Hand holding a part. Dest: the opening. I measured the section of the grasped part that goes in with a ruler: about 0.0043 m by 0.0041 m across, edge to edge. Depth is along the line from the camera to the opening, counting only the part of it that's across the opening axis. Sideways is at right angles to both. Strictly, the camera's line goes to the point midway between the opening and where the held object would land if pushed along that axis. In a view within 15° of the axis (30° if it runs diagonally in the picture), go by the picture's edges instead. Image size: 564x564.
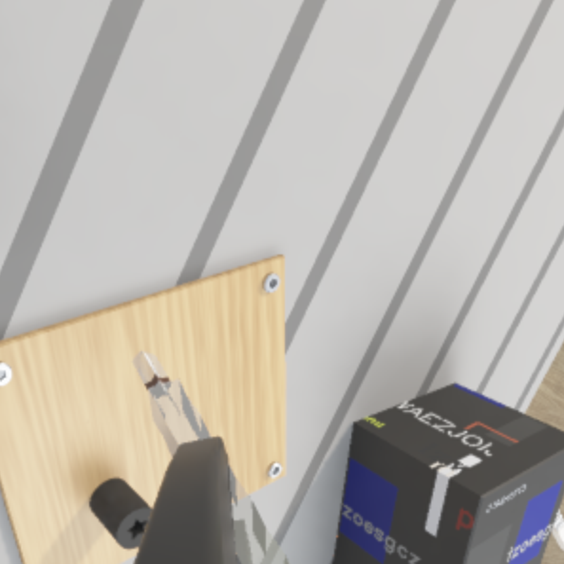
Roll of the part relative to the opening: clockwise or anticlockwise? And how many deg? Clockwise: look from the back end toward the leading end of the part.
Unclear from this view: somewhere between 1° clockwise and 34° anticlockwise. A closer look or another angle would help.
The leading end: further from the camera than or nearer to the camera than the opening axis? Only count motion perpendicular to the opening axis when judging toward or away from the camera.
Nearer
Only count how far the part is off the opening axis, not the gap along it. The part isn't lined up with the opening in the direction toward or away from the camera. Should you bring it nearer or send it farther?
Farther
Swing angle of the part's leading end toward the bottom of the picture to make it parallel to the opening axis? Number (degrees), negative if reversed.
+16
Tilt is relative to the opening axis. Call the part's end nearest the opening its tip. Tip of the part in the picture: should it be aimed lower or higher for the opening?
lower
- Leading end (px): (141, 356)
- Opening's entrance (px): (137, 528)
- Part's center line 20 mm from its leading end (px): (180, 427)
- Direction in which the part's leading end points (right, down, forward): [-0.40, -0.57, 0.72]
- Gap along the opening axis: 12 mm
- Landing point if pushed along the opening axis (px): (111, 334)
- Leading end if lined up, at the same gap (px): (164, 558)
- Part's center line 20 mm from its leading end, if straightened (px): (205, 401)
